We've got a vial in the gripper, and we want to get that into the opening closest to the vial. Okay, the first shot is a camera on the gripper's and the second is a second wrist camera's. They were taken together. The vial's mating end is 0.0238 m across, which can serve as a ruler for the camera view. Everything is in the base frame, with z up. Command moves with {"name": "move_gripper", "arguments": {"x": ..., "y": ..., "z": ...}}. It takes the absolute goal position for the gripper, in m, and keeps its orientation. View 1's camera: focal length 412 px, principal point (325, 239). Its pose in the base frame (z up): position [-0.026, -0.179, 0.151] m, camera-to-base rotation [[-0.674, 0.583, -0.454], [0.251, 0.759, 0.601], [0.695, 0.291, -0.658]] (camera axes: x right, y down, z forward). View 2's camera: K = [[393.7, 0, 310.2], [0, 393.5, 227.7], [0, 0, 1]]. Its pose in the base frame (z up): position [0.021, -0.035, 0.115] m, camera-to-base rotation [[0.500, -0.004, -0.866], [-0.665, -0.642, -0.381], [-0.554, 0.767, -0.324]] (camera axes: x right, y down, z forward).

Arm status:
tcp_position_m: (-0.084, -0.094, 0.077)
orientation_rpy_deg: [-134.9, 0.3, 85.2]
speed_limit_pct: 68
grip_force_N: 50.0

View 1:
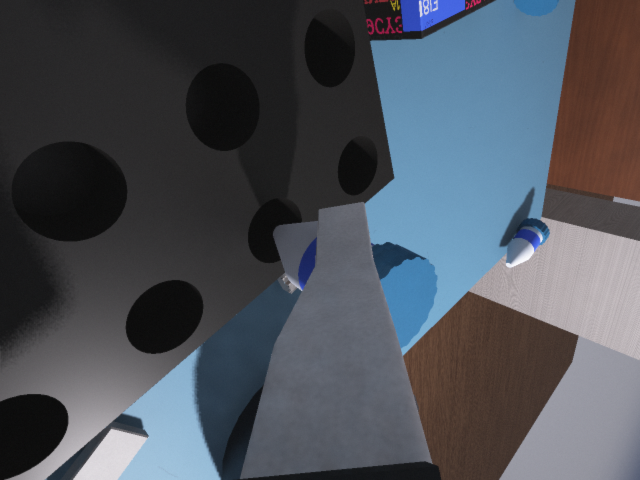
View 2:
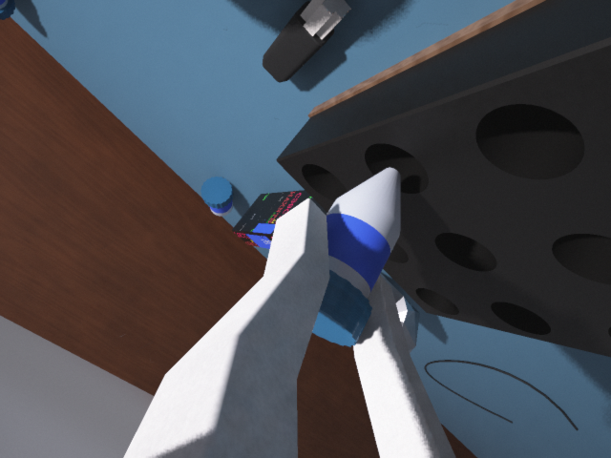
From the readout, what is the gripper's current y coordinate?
-0.094 m

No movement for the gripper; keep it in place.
{"name": "move_gripper", "arguments": {"x": -0.084, "y": -0.094, "z": 0.077}}

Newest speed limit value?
68%
